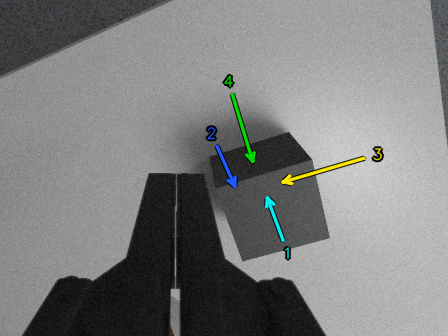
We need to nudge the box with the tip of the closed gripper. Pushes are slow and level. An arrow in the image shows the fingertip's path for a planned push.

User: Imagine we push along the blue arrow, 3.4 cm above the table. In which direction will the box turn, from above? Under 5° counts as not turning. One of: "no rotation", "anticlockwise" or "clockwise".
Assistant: anticlockwise
